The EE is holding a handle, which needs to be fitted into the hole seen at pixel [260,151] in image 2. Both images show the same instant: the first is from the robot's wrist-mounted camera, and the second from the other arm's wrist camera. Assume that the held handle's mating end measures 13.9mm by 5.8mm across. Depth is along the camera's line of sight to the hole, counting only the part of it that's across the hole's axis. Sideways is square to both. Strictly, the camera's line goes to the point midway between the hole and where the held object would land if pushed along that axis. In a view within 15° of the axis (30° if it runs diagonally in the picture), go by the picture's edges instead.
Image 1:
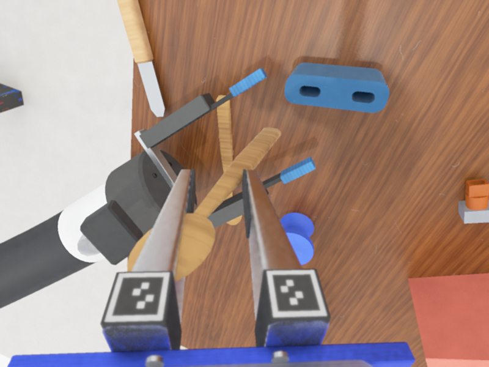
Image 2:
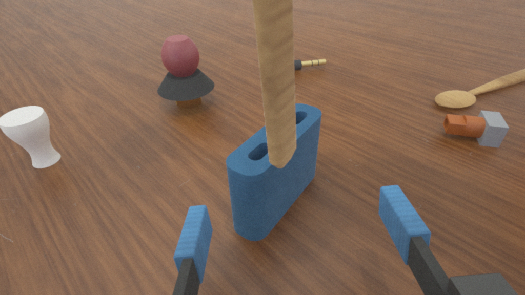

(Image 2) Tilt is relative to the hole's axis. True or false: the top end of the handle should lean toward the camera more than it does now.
False

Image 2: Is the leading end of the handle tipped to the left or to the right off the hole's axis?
right

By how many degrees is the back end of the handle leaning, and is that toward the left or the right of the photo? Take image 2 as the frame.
4.0°, toward the left.

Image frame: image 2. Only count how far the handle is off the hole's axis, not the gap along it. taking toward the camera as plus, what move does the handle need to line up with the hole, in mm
-31.8 mm

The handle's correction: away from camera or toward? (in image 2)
Away from the camera.
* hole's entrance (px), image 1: (309, 91)
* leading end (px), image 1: (273, 130)
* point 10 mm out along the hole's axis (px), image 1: (308, 95)
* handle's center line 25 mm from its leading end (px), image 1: (263, 142)
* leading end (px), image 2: (283, 161)
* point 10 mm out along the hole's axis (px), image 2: (259, 134)
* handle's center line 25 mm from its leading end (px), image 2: (279, 105)
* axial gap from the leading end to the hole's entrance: 20.2 mm
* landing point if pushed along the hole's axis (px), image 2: (282, 198)
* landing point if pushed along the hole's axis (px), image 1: (278, 121)

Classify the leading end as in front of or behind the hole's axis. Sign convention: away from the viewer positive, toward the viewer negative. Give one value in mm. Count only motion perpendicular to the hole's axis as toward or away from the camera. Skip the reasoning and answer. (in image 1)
+31.1

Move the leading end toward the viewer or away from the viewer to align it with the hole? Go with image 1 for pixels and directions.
toward

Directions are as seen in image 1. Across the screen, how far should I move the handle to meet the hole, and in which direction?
11.8 mm to the right

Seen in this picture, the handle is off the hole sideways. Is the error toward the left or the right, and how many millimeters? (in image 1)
Toward the left, 11.8 mm
